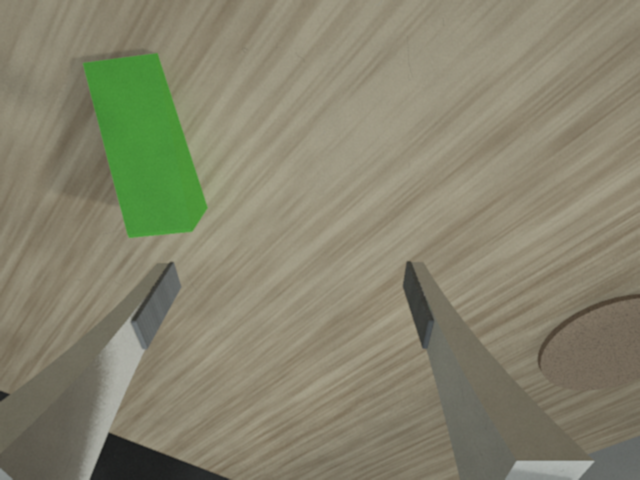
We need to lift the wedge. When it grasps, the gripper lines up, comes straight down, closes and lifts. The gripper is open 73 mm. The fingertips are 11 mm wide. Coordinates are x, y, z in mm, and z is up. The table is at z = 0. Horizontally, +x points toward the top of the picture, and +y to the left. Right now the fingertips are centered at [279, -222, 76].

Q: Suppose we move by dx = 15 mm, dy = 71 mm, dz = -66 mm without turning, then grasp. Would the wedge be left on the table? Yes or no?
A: No

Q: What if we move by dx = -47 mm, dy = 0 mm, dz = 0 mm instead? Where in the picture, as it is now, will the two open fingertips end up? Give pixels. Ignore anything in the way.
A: [205, 368] and [387, 367]

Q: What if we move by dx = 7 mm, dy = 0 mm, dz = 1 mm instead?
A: [171, 258] and [408, 257]
